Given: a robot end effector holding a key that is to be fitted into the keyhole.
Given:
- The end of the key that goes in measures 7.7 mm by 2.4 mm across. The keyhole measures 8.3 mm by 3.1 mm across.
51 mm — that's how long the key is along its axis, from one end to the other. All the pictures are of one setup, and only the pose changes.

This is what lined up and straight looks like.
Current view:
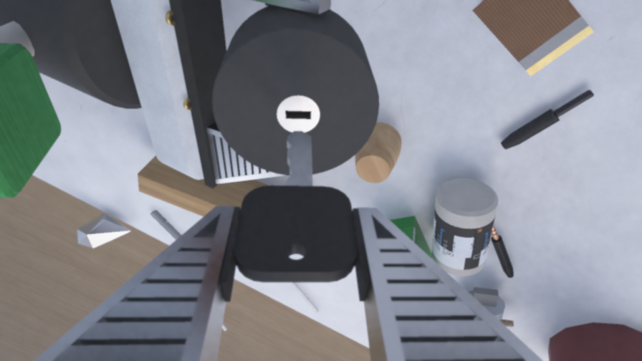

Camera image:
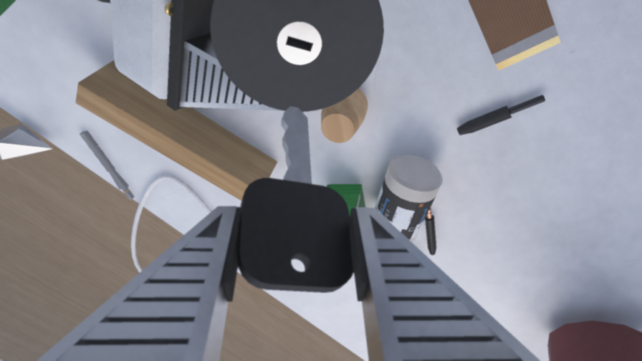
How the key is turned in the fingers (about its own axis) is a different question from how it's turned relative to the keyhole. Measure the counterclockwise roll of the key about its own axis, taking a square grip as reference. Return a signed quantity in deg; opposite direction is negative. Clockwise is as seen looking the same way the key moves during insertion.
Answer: -17

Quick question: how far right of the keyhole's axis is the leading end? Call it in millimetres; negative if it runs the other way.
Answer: -2

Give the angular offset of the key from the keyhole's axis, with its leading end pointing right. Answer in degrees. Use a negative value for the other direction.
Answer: -2

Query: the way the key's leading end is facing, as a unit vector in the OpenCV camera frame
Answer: [-0.06, -0.83, 0.56]

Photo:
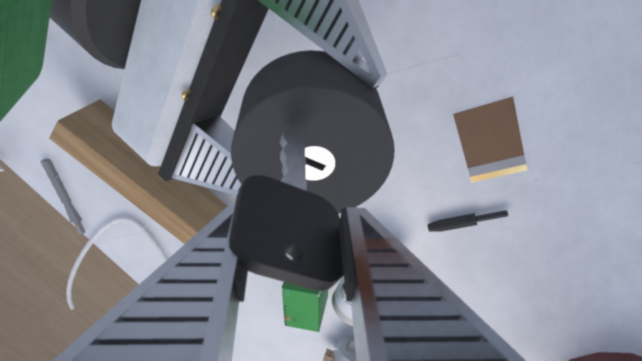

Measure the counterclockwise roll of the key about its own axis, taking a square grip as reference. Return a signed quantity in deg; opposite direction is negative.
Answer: -26

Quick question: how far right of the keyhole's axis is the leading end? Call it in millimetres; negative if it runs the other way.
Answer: -7

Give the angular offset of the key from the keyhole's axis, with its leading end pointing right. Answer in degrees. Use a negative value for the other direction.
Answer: -1

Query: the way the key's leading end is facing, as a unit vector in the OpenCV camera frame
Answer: [-0.04, -0.65, 0.76]

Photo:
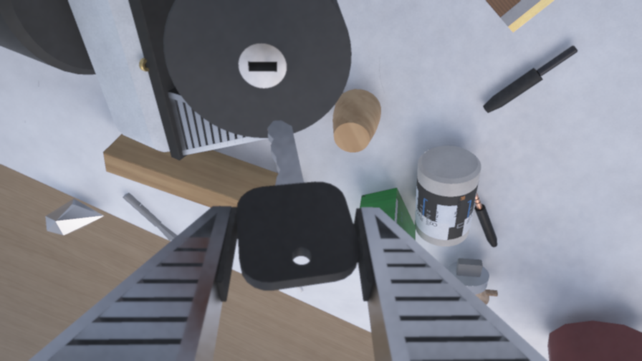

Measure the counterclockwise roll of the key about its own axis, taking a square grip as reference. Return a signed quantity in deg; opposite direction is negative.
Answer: -1

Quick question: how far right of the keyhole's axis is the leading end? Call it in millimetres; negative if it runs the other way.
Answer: 5

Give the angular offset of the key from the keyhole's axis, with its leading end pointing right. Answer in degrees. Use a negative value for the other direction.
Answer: -6

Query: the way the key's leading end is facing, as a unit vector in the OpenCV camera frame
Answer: [-0.18, -0.72, 0.67]

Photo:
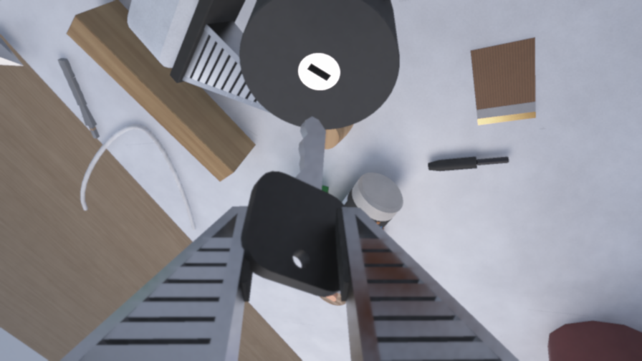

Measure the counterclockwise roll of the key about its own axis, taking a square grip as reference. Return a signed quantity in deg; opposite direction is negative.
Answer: -30

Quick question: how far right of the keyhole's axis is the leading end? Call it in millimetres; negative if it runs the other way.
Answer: 0

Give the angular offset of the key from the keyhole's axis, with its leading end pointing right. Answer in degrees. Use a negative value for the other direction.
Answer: 0

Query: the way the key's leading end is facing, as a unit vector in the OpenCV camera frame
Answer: [0.06, -0.75, 0.66]

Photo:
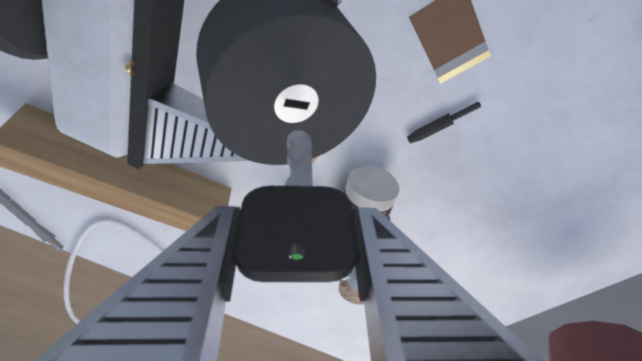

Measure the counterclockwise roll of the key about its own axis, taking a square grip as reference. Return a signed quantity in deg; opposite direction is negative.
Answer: 0

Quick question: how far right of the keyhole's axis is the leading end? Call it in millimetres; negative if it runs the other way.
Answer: -3

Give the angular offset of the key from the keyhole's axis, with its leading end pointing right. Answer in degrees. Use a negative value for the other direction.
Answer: 13

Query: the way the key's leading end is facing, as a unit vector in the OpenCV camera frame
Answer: [-0.03, -0.65, 0.76]

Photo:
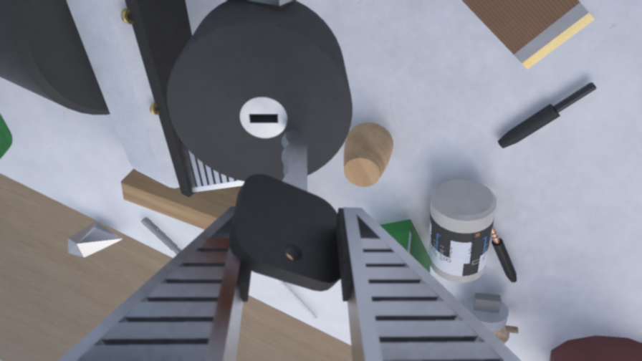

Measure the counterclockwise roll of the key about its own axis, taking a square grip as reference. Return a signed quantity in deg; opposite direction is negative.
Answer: -28

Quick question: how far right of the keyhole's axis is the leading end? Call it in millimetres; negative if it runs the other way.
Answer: 9

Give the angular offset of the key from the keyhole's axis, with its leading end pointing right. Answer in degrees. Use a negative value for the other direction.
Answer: 0

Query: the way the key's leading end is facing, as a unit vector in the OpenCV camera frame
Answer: [-0.03, -0.65, 0.76]
